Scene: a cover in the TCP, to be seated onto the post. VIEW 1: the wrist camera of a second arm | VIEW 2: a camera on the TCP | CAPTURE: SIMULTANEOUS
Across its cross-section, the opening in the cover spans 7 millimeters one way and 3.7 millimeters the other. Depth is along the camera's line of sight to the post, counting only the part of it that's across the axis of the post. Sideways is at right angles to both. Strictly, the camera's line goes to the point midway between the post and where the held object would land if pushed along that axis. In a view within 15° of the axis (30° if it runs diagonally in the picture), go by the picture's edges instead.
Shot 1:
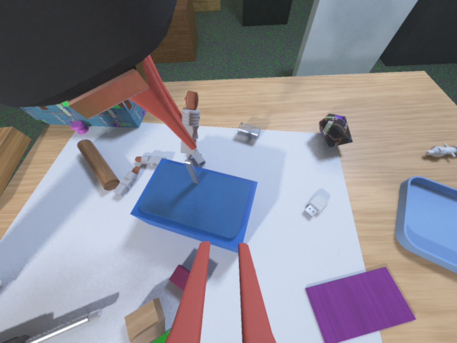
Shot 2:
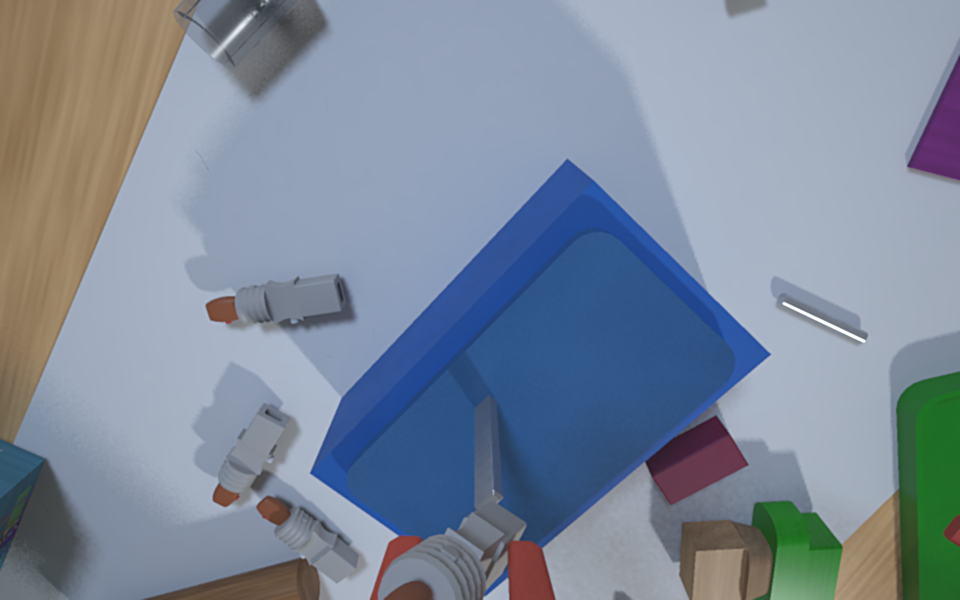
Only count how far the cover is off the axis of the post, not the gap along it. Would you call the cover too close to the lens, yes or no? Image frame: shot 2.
Yes
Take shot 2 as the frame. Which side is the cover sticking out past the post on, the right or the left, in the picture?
right
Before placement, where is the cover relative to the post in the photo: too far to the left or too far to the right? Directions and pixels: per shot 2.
It's too far to the right.
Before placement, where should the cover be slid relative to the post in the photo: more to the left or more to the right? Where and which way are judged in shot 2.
It should be slid more to the left.
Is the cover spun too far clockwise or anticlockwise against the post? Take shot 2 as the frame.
anticlockwise
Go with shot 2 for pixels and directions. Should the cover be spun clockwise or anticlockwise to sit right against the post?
clockwise
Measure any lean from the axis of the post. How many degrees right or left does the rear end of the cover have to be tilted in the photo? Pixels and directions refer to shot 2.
20° right.
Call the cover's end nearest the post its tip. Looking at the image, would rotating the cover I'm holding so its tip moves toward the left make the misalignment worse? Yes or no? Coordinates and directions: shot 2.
No
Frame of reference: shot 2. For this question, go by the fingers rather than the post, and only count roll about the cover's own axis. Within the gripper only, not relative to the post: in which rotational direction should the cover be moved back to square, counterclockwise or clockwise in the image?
Counterclockwise
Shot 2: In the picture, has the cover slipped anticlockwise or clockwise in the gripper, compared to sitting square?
clockwise
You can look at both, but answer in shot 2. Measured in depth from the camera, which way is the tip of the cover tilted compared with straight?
Away from the camera
